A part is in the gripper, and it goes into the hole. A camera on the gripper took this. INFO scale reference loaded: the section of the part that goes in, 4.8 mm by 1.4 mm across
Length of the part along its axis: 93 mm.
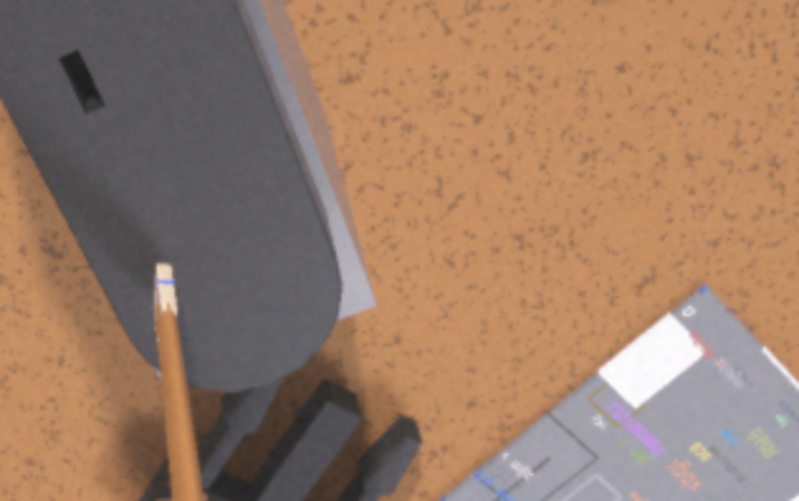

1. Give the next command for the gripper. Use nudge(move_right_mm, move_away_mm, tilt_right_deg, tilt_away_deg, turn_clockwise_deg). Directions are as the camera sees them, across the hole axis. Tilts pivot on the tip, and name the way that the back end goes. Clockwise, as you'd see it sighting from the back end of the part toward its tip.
nudge(-7.4, -18.7, -3, -7, -28)
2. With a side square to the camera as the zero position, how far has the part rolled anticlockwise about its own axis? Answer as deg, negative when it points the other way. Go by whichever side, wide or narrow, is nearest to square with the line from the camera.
-10
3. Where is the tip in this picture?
[161, 279]
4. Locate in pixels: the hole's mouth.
[82, 82]
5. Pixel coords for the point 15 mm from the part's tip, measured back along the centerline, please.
[173, 378]
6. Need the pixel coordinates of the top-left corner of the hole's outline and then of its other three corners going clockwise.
[57, 58], [78, 48], [105, 105], [85, 114]
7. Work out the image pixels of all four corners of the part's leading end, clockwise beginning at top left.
[157, 264], [167, 264], [165, 294], [154, 294]
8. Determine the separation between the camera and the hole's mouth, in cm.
13.1 cm
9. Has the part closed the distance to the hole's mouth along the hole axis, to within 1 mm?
yes
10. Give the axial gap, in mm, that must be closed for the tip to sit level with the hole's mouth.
0.4 mm
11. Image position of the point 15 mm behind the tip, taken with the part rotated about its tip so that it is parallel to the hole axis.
[164, 360]
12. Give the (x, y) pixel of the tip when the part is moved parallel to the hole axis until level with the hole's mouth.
[161, 277]
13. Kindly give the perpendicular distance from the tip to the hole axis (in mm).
20.1 mm
